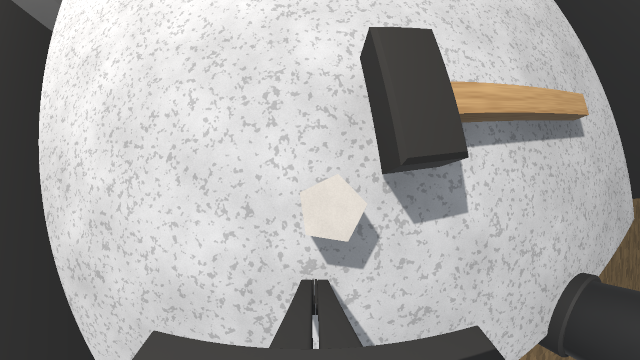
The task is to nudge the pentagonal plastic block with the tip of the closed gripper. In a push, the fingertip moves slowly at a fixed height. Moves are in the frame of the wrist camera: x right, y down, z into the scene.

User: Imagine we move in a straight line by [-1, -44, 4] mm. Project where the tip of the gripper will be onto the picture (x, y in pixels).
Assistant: [313, 211]

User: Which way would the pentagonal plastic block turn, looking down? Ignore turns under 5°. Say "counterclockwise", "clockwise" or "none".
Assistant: clockwise

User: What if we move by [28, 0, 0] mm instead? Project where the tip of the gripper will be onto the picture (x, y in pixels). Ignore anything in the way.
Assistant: [361, 283]

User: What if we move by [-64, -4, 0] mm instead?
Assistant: [213, 272]

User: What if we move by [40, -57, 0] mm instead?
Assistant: [385, 189]

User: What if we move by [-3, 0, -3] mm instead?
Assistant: [310, 286]

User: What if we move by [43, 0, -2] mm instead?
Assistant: [387, 283]
